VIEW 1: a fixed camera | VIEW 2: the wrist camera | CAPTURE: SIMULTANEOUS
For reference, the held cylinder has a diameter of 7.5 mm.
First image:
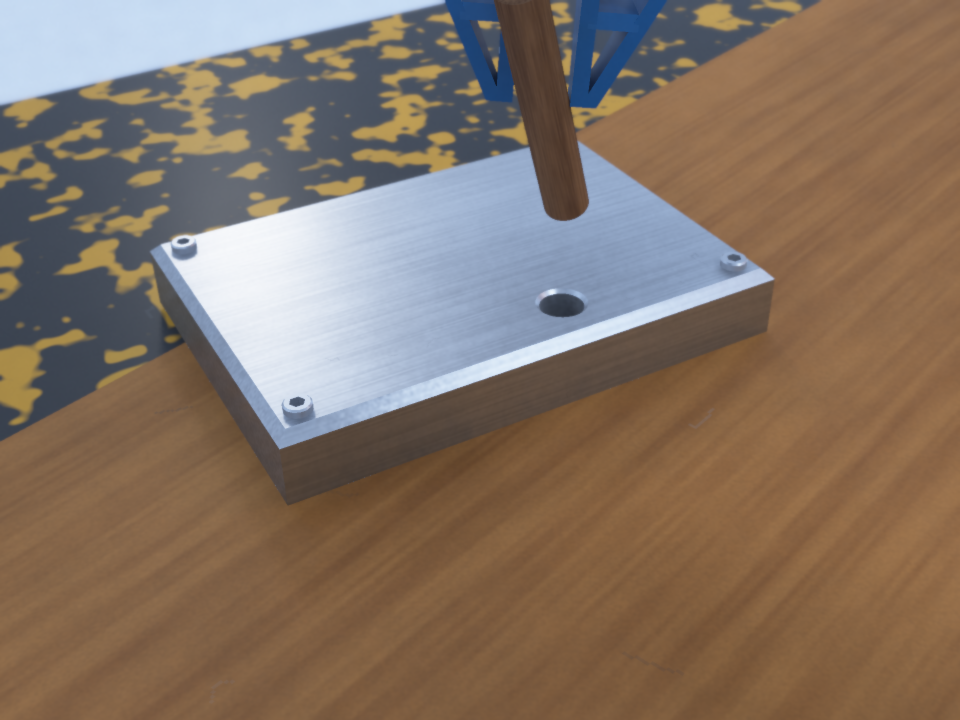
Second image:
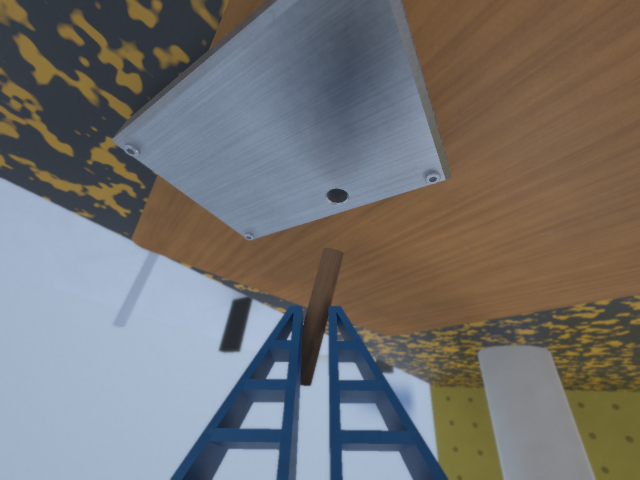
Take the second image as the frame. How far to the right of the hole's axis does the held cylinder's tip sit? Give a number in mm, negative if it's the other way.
0.2
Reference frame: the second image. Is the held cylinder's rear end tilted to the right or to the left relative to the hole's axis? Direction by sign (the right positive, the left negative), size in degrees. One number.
-9.9
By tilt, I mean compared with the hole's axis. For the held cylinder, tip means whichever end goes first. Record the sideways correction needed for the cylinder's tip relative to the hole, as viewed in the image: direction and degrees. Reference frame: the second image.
Left, 9.9°
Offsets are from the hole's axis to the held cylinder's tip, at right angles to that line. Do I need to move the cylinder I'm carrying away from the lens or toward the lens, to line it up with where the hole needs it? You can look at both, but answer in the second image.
I need to move it toward the lens.
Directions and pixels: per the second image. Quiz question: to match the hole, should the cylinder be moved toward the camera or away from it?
Toward it
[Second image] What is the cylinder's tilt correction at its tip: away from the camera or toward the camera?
The tip needs 19.5° away from the camera.
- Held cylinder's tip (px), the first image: [566, 203]
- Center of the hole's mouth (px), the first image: [561, 302]
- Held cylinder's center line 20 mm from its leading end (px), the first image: [547, 115]
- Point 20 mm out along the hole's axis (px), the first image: [564, 202]
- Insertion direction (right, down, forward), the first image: [0.02, 0.81, 0.58]
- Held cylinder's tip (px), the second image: [333, 251]
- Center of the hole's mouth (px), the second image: [337, 197]
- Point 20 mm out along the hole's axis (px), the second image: [333, 240]
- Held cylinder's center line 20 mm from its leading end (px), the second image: [319, 306]
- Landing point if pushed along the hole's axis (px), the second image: [337, 204]
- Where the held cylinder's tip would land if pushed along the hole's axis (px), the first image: [563, 315]
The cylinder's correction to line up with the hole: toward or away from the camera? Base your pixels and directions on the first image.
Away
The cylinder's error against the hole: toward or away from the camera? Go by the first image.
Toward
